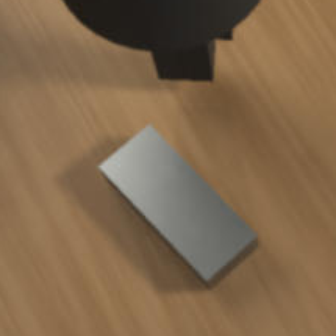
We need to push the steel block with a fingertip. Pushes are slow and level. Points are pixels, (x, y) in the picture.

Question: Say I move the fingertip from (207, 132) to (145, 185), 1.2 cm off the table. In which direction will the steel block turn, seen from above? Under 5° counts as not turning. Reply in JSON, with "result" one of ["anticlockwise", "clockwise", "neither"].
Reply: {"result": "anticlockwise"}
